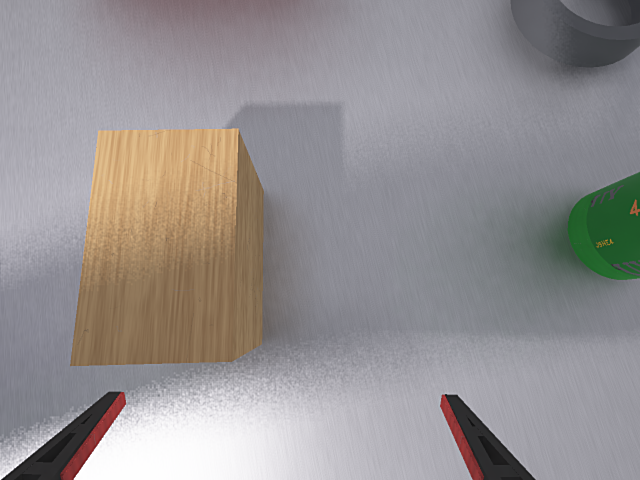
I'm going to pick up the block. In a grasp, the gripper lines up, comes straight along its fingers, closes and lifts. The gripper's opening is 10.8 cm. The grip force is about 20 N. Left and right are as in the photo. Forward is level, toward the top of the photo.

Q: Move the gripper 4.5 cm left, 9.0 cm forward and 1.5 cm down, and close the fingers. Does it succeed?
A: Yes

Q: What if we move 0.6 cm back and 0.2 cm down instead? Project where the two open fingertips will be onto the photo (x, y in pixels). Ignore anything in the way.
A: (126, 413) and (439, 416)

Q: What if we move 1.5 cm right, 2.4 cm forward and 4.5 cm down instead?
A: (213, 322) and (434, 325)

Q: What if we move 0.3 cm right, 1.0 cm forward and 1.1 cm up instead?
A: (119, 371) and (459, 374)

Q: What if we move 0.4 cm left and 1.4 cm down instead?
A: (136, 388) and (417, 391)

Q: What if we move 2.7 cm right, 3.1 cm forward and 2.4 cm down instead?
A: (227, 306) and (477, 309)

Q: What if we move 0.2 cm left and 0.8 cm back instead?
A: (116, 423) and (435, 426)

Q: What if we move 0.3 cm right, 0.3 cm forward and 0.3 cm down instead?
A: (139, 387) and (445, 389)
